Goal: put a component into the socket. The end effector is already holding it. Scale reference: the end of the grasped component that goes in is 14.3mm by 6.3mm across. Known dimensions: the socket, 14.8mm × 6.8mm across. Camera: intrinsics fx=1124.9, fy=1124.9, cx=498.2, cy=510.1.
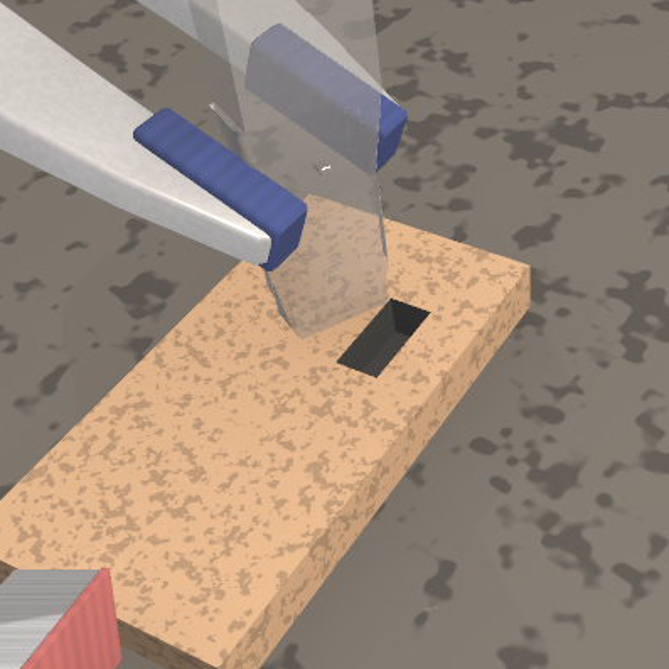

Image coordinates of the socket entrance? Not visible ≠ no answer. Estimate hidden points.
(384, 336)
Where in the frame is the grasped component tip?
(334, 309)
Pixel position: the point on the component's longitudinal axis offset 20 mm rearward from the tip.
(313, 187)
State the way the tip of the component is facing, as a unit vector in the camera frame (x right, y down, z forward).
[0.02, 0.65, 0.76]
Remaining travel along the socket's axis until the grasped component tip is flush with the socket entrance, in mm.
2 mm
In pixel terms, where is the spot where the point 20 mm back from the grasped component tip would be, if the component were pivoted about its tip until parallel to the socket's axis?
(311, 191)
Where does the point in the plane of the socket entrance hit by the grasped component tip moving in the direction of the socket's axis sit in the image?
(336, 321)
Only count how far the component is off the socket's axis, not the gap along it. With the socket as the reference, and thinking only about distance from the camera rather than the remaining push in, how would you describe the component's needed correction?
Closer to the camera
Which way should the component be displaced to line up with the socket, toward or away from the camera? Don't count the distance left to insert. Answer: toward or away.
toward
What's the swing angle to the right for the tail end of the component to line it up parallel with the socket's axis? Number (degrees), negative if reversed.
-1
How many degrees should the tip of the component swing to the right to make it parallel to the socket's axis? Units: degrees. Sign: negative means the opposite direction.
+1
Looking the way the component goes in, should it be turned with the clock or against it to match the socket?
Against it
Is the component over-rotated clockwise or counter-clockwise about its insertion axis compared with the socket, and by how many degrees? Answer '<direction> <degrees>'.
clockwise 28
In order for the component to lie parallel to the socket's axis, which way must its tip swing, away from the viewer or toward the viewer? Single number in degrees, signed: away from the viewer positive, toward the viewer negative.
+2
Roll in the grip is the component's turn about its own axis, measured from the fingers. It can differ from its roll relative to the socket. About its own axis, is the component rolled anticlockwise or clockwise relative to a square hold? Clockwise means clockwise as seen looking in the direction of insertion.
Clockwise
